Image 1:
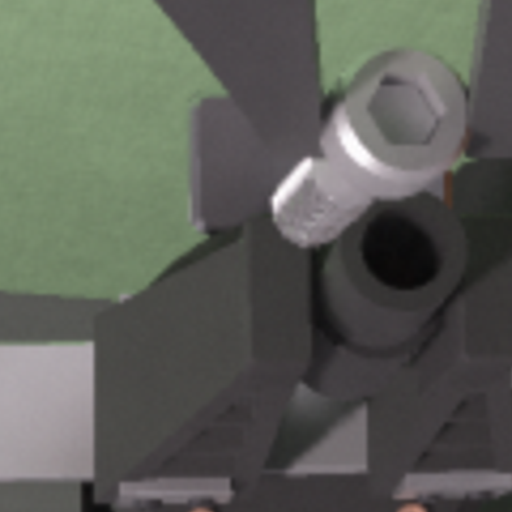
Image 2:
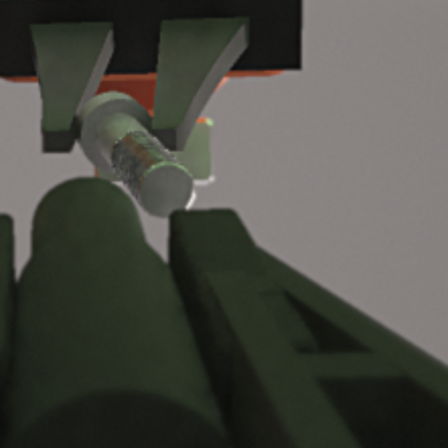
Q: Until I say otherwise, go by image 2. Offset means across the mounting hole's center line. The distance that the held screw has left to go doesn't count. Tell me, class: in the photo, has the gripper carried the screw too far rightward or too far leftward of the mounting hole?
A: It has carried it too far rightward.
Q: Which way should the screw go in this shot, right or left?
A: It should go left.
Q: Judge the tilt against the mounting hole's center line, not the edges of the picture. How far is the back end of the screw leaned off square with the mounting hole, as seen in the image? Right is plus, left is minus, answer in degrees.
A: -7°
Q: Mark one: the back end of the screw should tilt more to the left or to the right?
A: right
